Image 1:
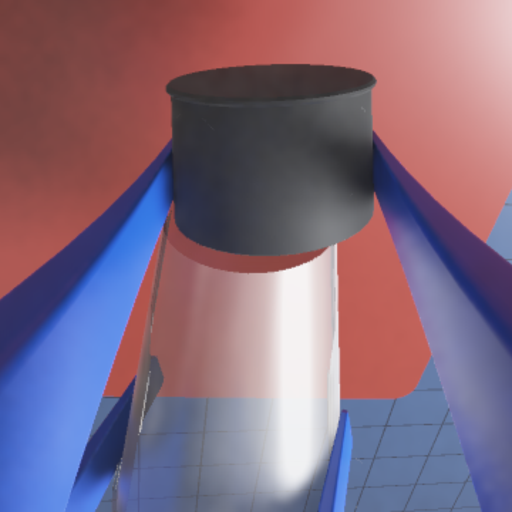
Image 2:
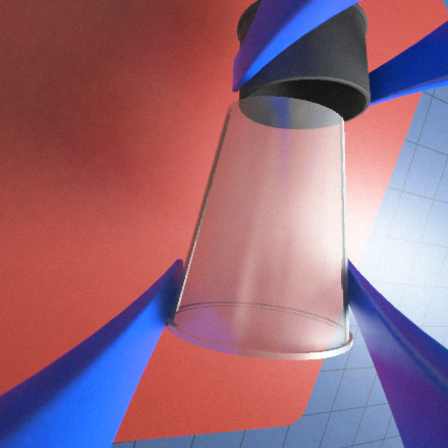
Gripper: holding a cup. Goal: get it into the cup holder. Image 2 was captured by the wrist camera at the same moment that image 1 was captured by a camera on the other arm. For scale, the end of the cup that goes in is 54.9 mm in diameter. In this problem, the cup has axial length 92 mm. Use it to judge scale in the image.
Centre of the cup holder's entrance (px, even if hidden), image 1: (275, 206)
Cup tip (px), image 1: (251, 218)
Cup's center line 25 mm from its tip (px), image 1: (245, 290)
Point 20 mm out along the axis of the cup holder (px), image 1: (276, 269)
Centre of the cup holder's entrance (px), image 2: (304, 108)
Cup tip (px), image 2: (285, 119)
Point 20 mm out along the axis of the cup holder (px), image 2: (305, 148)
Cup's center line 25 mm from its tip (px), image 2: (279, 171)
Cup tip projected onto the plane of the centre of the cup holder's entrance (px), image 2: (285, 108)
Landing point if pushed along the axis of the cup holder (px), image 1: (250, 201)

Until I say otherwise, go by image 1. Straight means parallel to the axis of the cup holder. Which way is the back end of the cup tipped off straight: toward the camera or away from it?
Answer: The back end is tipped away from the camera.

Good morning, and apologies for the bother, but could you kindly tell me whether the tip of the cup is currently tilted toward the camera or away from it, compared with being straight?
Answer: Toward

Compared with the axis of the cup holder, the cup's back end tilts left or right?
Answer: Left

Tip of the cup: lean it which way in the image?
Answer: Left

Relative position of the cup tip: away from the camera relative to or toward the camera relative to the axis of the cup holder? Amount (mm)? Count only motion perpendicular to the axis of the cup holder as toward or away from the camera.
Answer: Away, 4.6 mm

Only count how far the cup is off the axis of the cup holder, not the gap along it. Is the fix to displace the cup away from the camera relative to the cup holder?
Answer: No

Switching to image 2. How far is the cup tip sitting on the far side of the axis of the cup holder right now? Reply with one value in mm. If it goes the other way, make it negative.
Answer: 0.2
